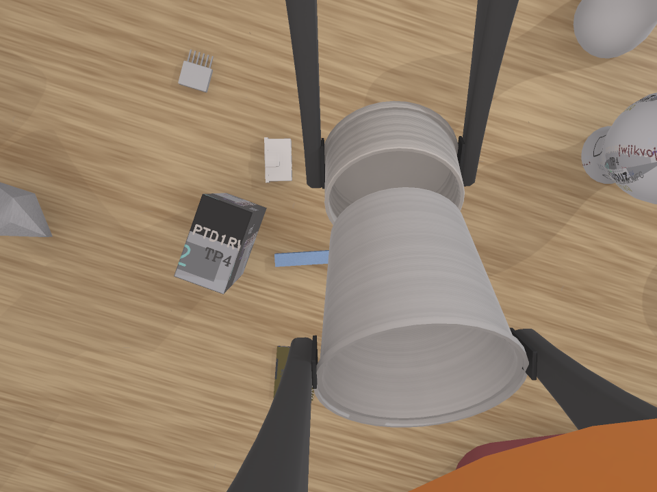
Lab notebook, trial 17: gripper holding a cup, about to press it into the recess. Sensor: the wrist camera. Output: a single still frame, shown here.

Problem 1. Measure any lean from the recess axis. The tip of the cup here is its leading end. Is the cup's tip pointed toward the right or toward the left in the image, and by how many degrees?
Toward the left, 2°
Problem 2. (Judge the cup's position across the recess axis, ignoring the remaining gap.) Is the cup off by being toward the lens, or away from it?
Toward the lens, 8 mm.
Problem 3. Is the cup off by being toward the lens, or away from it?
Toward the lens, 8 mm.
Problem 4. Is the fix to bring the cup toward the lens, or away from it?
Away from the lens, 8 mm.
